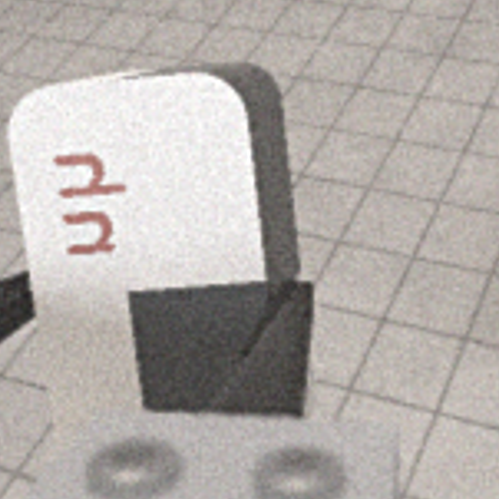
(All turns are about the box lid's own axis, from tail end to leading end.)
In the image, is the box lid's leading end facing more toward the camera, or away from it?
Away
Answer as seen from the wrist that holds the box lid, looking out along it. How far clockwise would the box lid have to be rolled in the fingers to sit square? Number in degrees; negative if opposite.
7
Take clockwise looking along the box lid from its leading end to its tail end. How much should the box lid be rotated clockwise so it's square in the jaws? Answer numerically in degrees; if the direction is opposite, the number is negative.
-7
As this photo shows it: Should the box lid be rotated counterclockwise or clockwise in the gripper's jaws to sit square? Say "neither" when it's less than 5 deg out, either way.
Clockwise
